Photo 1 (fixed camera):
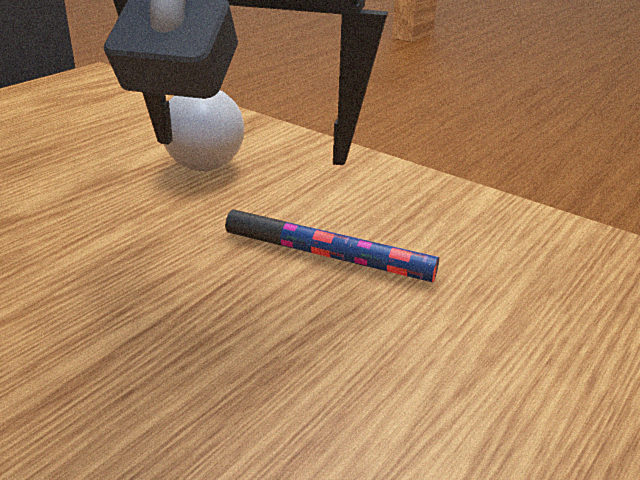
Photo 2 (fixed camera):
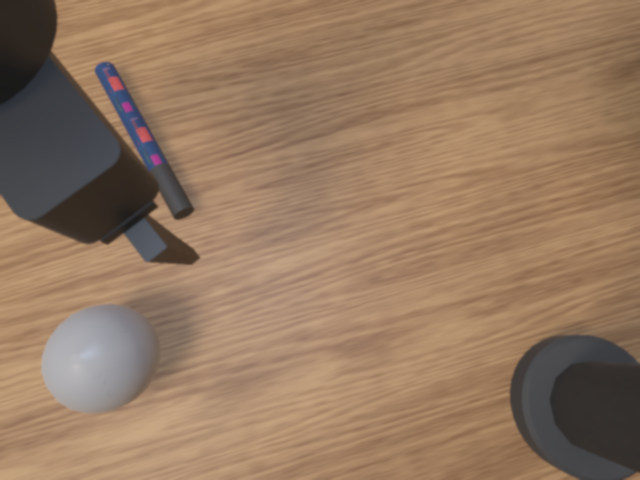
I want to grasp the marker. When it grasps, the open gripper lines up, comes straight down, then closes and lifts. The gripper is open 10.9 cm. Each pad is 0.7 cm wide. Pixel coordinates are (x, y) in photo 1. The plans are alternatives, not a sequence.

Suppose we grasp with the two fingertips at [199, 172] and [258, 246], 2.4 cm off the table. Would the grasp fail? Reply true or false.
true

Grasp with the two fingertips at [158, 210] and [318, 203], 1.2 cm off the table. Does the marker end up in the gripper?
No

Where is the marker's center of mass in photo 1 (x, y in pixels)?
[327, 244]
